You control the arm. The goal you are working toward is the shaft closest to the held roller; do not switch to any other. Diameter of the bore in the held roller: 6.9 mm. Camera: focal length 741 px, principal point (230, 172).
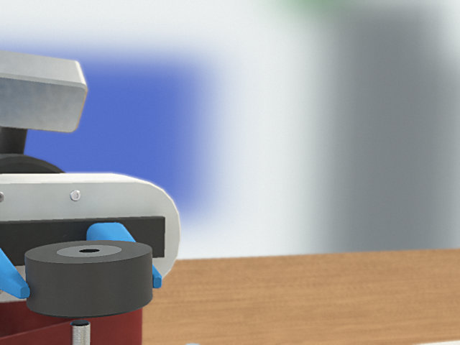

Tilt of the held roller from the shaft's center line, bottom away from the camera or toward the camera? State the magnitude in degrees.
Away, 0.3°
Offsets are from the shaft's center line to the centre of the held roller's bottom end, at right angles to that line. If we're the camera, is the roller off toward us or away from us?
away from us
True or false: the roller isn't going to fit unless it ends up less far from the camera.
True
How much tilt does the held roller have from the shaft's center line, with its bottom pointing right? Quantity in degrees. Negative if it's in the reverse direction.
+2.1
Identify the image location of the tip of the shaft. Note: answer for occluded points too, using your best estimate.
(80, 321)
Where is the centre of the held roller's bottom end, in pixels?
(90, 301)
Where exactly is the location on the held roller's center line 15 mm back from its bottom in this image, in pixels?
(89, 258)
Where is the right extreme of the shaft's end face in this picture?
(88, 321)
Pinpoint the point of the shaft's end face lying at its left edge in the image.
(71, 322)
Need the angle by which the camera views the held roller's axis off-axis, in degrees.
75.9°
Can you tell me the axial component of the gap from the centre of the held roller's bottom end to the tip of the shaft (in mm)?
6 mm
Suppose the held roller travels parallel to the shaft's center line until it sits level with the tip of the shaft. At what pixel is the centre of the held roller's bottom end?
(90, 319)
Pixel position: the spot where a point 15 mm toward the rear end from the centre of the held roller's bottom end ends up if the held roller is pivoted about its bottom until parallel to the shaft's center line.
(91, 258)
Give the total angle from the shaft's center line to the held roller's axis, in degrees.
2.2°
